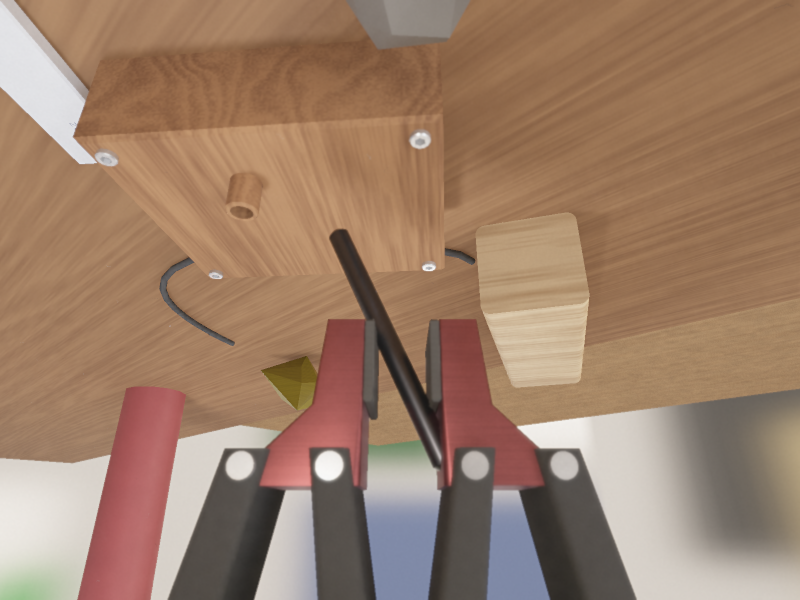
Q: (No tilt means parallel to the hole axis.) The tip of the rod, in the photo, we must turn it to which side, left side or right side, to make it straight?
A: right
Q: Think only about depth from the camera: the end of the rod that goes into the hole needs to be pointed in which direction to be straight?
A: Toward the camera
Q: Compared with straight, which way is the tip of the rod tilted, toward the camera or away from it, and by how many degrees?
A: Away from the camera, 8°
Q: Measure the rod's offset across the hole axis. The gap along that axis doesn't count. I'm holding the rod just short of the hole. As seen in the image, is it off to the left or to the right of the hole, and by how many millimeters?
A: To the right, 23.4 mm
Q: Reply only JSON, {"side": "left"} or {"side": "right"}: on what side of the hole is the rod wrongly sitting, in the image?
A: {"side": "right"}
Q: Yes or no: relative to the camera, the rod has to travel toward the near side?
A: No
